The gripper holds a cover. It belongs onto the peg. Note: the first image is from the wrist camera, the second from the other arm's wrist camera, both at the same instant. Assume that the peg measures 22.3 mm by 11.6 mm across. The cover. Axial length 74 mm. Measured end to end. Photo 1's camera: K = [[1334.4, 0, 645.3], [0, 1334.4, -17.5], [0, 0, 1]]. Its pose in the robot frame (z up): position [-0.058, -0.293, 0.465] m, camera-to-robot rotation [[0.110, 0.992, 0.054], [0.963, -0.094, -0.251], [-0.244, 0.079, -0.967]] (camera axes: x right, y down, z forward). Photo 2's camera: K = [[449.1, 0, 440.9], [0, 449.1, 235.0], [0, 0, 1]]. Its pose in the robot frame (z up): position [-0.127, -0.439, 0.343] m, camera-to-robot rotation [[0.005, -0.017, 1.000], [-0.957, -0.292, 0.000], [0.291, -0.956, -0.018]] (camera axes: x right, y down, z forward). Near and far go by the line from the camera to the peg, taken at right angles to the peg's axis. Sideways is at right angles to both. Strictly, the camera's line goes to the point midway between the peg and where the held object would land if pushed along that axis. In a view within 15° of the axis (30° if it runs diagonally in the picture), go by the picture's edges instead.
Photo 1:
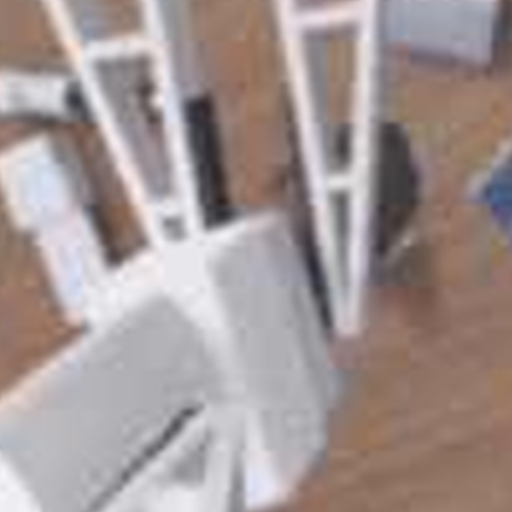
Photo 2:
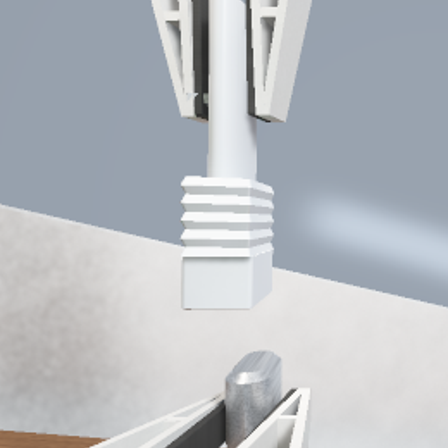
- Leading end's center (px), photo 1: (259, 319)
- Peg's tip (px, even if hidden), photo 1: (252, 301)
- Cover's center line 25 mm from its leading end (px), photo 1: (200, 382)
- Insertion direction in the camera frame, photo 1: [-0.04, -0.02, 1.00]
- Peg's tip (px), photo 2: (254, 360)
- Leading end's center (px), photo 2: (232, 299)
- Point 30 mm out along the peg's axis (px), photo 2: (252, 249)
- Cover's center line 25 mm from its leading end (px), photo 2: (233, 204)
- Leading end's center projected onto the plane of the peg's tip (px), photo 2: (233, 362)
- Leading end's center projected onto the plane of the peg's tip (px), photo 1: (287, 288)

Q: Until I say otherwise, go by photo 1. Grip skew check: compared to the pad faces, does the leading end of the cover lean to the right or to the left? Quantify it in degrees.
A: Right, 1°

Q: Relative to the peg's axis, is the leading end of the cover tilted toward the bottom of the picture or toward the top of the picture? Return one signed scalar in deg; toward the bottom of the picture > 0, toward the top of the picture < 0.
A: -1

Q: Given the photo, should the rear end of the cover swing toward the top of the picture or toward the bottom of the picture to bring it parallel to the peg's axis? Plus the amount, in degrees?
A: Up, 1°

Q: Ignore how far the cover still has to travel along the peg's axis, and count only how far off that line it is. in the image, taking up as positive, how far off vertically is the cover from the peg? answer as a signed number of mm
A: +1.8 mm

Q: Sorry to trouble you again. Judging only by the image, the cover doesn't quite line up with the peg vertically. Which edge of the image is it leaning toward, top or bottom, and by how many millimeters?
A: Top, 1.8 mm

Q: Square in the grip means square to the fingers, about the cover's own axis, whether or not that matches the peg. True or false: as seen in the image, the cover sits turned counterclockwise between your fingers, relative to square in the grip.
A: True

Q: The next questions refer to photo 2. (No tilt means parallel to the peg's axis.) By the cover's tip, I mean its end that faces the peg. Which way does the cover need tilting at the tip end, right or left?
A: Right
